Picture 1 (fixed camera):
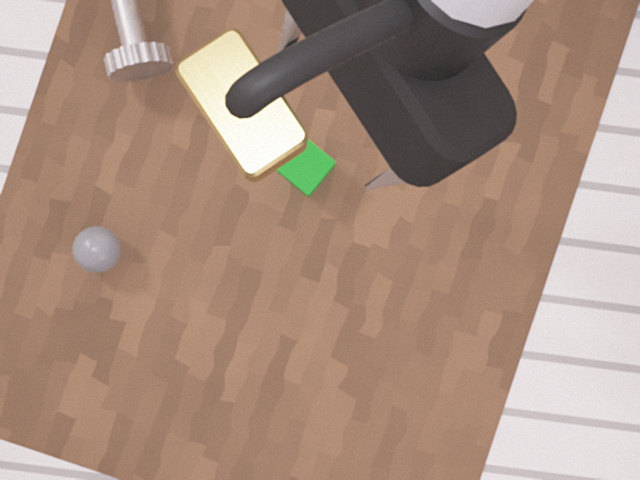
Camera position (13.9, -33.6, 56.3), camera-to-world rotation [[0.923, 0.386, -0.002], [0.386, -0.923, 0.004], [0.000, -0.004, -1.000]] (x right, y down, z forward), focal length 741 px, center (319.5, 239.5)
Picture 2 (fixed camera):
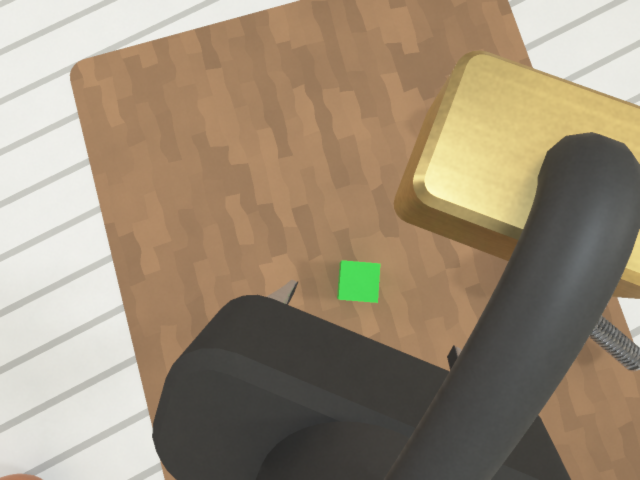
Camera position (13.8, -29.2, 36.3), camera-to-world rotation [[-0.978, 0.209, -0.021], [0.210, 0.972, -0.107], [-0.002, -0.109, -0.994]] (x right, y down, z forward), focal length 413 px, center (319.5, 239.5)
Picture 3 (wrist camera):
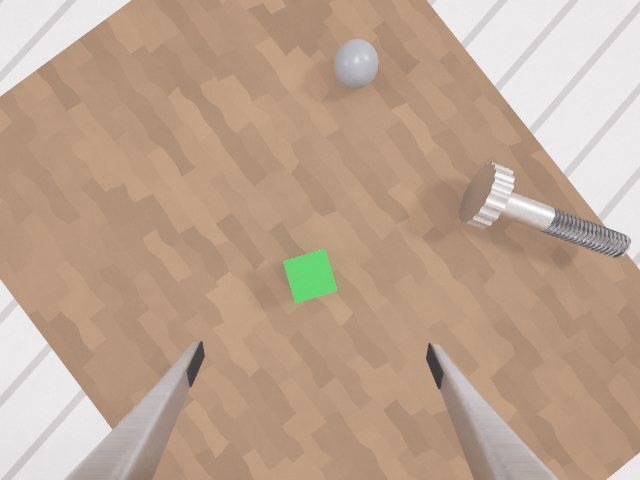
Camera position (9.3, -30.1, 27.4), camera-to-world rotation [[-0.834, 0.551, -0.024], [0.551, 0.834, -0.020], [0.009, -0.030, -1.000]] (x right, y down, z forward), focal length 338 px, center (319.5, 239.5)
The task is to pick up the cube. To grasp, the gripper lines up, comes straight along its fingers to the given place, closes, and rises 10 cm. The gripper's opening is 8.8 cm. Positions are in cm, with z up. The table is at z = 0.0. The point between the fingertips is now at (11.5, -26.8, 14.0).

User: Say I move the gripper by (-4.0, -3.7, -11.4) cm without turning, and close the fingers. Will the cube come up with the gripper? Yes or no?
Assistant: No
